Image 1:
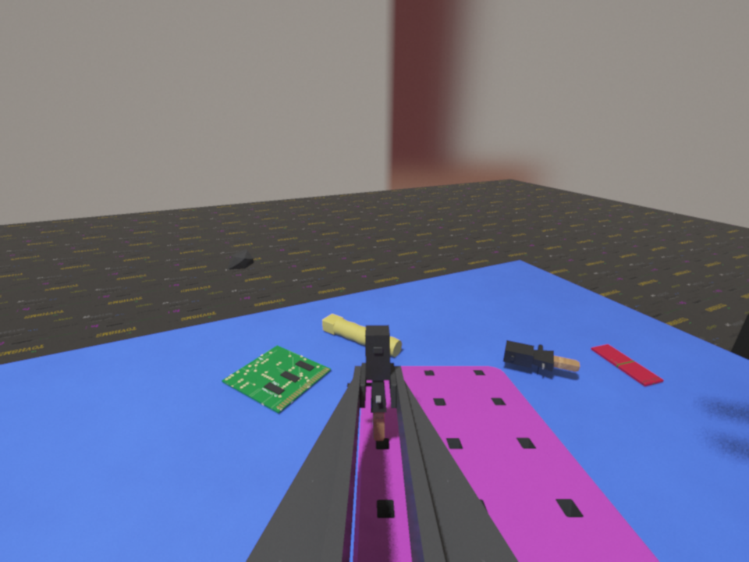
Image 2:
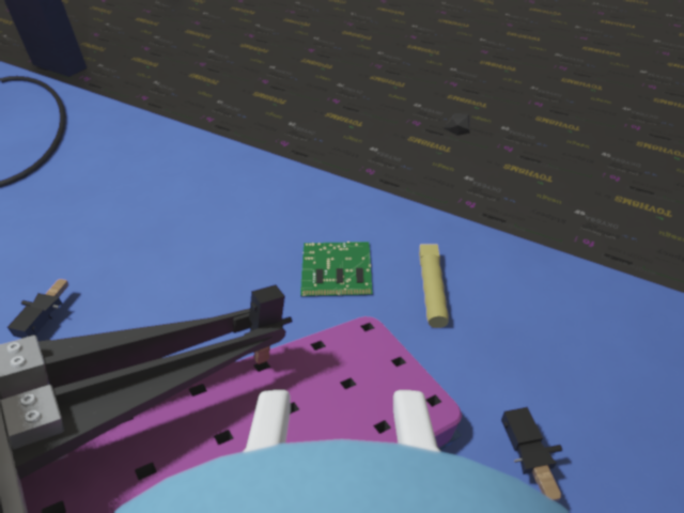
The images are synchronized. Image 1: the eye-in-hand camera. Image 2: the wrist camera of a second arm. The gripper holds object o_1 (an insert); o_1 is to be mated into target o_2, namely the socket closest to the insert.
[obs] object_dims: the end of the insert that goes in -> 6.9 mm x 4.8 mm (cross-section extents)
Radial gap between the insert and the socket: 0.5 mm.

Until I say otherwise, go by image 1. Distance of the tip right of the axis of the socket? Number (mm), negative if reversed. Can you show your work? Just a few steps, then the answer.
Tip at (378, 437), socket at (382, 443)
Gap along the axis ≈ 3.1 mm
Pushed straight in, it lands at (378, 443)
Its miss has a component of 3.7 px left
Scale that way ≈ 2.41 px/mm
Offset = 3.7 / 2.41 = 1.5 mm
Answer: -1.5

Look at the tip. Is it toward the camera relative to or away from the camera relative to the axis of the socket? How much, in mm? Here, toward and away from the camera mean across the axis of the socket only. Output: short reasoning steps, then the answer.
Image 1: tip at (378, 437), socket at (382, 443)
Image 2: tip at (260, 360), socket at (262, 366)
Let g be the gap along the axis, d the offset away from image 1's camera, and s the offset to the right in image 1
s ≈ -1.5 mm
In image 1 it looks 2.5 mm out along the axis: 0.83 g + 0.55 d = 2.5
In image 2 it looks -1.0 mm across the axis (right is positive): 0.85 d + 0.53 s = -1.0
Solving: g = 3.2 mm, d = -0.2 mm
Answer: toward, 0.2 mm

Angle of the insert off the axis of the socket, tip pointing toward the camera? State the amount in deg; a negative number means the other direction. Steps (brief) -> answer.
If it were straight, the insert would be seen about 57° from end-on
It's seen about 57° from end-on
Its back end leans 57 - 57 = 0°
Answer: 0
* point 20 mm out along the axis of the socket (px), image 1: (382, 398)
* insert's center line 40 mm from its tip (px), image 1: (377, 344)
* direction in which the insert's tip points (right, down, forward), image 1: [0.01, 0.98, 0.18]
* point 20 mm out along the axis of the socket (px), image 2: (265, 339)
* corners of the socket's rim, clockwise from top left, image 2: (252, 364), (266, 360), (271, 367), (257, 372)
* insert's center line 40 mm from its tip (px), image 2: (267, 302)
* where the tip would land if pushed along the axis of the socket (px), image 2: (260, 364)

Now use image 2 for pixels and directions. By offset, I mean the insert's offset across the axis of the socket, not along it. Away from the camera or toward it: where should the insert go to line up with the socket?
Toward it

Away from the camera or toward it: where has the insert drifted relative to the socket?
Away from it
